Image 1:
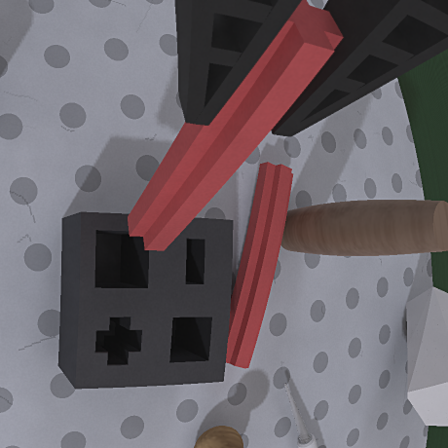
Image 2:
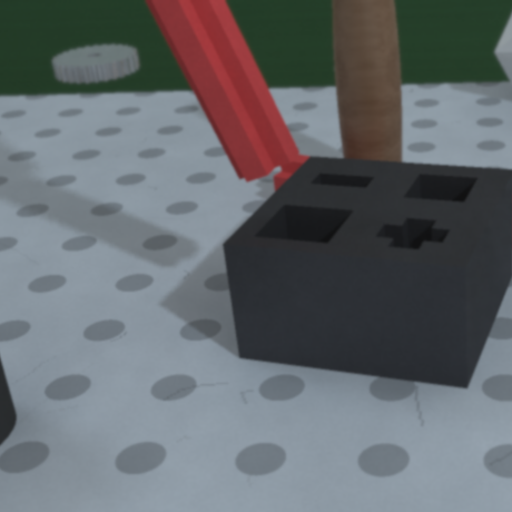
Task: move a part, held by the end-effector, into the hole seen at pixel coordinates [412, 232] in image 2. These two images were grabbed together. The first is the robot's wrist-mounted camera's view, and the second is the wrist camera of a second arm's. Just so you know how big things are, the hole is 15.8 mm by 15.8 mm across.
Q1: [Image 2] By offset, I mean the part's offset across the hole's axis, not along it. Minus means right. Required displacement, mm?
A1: -32.2 mm
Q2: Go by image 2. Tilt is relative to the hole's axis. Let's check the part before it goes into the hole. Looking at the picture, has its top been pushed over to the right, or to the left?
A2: Left
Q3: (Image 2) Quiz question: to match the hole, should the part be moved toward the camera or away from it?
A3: Toward it
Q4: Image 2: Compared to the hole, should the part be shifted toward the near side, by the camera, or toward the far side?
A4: Toward the near side, 18.3 mm.
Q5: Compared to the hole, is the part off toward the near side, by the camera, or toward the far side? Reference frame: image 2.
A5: Toward the far side, 18.3 mm.
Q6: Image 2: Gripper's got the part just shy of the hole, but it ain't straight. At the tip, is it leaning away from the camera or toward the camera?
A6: Toward
